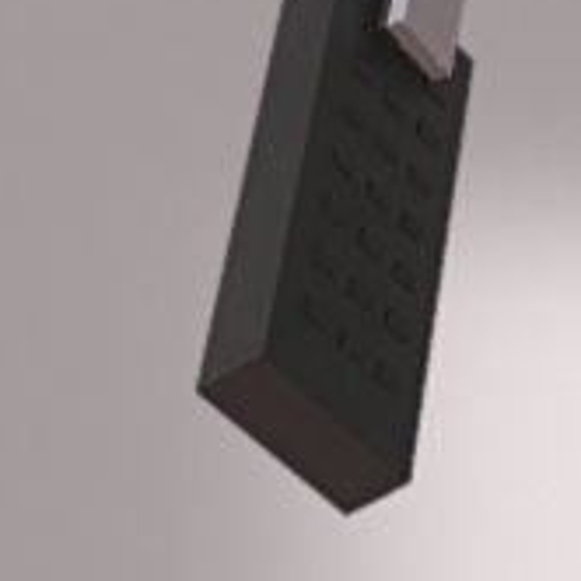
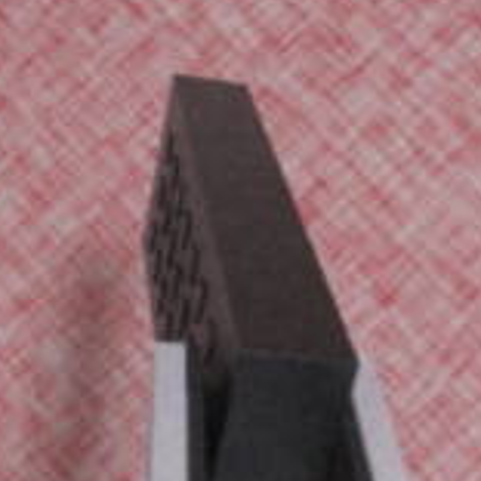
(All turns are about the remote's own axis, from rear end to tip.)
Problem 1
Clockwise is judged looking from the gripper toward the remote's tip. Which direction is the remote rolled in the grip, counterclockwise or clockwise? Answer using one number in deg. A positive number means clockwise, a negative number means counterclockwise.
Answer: 6
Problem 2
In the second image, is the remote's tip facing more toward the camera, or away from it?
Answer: away
